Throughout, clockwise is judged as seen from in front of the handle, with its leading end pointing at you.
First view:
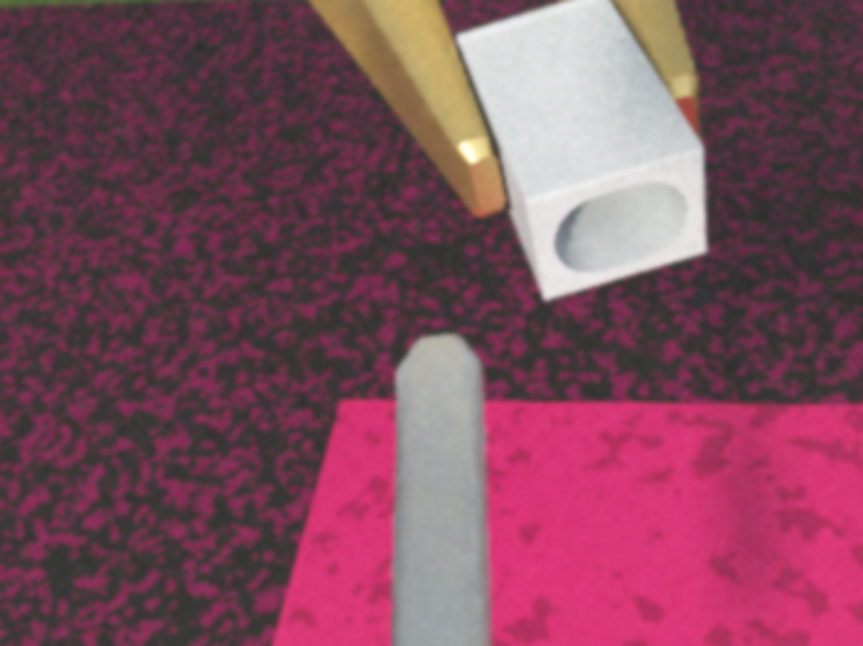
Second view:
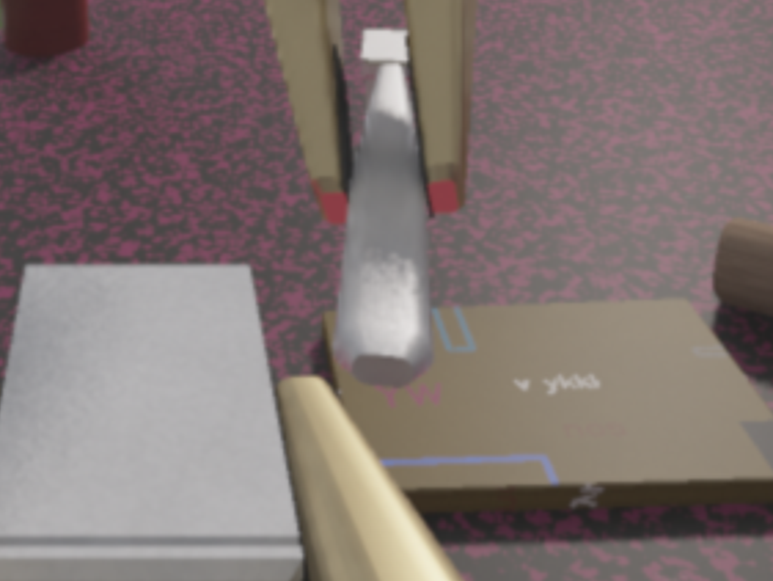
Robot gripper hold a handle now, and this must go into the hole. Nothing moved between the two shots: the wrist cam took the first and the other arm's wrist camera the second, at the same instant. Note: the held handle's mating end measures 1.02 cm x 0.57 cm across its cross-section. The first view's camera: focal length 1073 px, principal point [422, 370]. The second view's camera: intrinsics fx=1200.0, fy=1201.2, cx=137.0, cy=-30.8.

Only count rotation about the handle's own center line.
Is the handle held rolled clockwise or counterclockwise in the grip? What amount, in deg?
10.9 degrees clockwise
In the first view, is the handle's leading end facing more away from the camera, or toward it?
away
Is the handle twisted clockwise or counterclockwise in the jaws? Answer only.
clockwise
